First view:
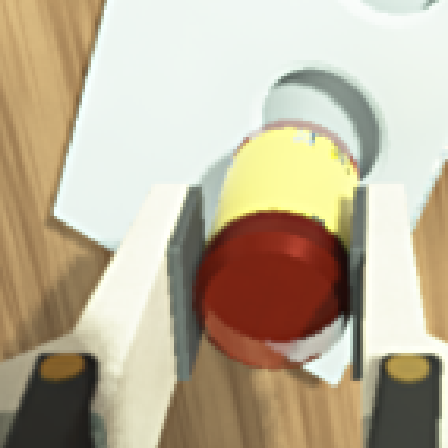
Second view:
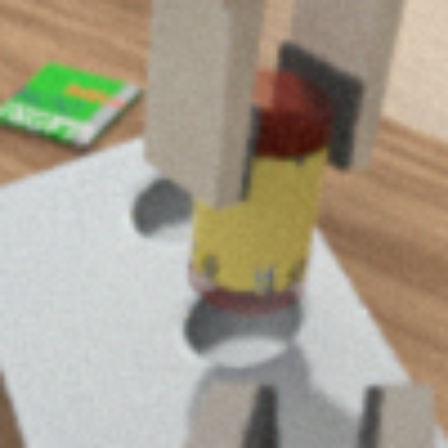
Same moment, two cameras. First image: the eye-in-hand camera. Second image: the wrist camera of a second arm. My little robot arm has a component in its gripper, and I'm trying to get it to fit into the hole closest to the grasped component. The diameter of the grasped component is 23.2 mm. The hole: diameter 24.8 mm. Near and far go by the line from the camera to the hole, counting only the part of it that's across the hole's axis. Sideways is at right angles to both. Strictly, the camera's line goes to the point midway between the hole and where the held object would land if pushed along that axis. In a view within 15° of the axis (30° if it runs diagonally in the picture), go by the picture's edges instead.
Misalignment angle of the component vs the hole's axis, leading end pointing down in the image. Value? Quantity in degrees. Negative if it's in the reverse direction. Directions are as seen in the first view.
-16
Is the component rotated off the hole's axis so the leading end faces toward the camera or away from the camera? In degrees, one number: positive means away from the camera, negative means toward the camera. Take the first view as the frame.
15
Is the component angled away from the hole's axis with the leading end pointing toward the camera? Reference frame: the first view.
no
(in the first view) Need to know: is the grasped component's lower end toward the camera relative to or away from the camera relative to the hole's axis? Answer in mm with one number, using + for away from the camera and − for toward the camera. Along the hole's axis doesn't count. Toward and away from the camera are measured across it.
2.5
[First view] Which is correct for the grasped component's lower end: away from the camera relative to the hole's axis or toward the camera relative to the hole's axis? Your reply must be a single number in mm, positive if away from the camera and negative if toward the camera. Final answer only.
2.5
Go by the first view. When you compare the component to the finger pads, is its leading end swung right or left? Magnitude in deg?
0 deg
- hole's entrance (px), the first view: (317,132)
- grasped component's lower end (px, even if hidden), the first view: (294,173)
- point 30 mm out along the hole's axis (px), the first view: (240,204)
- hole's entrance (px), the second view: (242,317)
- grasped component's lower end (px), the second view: (245,288)
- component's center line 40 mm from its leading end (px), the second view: (270,101)
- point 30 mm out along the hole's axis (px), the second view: (215,208)
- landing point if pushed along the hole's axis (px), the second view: (254,325)
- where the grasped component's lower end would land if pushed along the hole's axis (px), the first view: (319,149)
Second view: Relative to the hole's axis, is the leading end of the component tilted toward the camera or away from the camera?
toward
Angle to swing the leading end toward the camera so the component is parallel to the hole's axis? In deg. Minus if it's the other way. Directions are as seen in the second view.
-11
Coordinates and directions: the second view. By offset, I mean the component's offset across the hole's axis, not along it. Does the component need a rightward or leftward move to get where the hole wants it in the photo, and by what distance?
Leftward, 1.9 mm
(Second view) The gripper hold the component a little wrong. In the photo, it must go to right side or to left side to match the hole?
Left side
